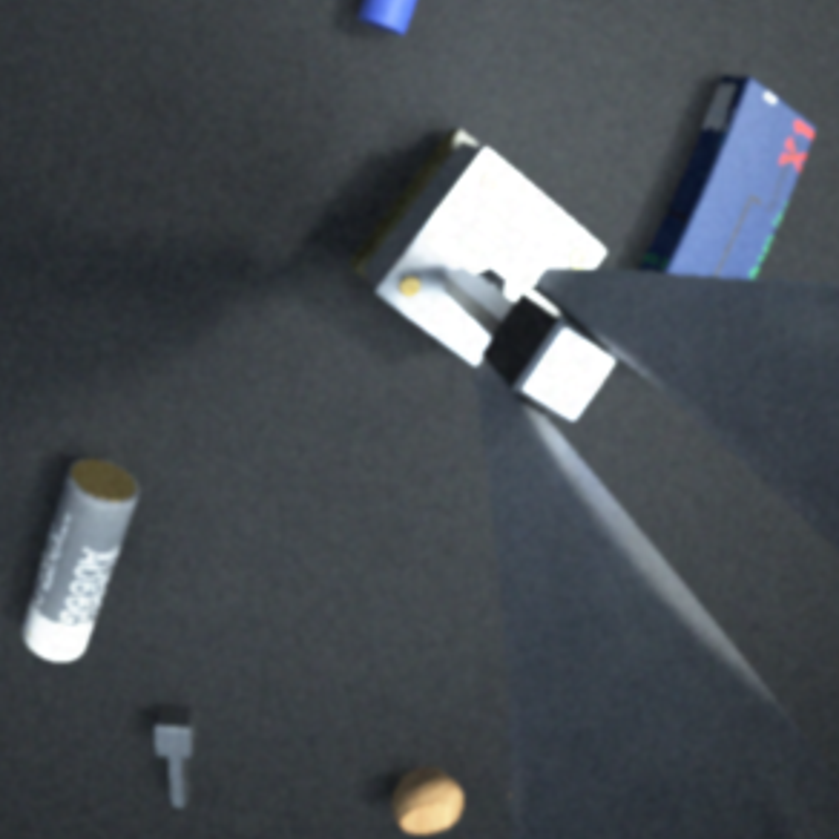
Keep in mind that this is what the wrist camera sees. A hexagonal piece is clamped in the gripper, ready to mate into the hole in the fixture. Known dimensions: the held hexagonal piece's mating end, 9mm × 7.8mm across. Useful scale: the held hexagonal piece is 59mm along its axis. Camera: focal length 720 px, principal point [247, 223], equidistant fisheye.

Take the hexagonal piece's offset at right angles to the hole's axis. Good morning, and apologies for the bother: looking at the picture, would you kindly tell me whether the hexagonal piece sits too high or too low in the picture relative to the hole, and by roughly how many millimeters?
Too high, by 2 mm

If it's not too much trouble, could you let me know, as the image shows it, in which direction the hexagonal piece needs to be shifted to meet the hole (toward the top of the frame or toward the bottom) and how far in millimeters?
Toward the bottom of the frame, 2 mm

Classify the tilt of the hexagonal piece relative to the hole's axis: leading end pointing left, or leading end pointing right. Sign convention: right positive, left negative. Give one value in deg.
-1

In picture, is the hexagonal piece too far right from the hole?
No

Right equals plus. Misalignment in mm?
-7 mm

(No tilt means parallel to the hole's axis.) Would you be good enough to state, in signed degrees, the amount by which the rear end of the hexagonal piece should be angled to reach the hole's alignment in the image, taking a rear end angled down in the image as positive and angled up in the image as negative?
+2°

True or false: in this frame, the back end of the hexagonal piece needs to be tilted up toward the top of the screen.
False

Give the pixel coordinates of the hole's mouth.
[486, 289]

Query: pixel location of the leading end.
[460, 284]

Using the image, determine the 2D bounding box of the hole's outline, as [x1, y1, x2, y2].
[466, 268, 506, 309]

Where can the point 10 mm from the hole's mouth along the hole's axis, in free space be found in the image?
[499, 302]

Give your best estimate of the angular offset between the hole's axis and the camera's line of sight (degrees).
24°

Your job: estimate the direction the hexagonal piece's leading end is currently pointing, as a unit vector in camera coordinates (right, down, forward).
[0.00, -0.15, 0.99]

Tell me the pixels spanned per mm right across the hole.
4.1

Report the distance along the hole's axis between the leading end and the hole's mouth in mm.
4 mm

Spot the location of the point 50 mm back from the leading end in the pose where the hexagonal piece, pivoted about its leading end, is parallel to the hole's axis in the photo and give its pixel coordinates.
[538, 368]

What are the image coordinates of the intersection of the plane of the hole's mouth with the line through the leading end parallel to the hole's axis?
[456, 279]
